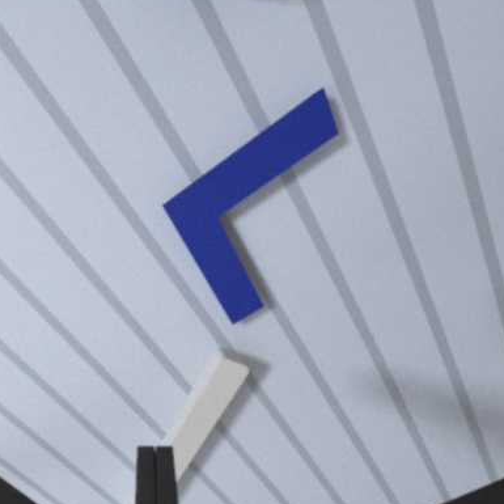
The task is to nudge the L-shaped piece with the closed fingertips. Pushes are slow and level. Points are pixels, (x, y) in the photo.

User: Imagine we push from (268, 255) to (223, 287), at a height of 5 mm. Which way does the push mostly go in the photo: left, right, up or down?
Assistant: left

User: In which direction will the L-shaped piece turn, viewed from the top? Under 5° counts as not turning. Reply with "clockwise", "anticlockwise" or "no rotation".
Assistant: clockwise
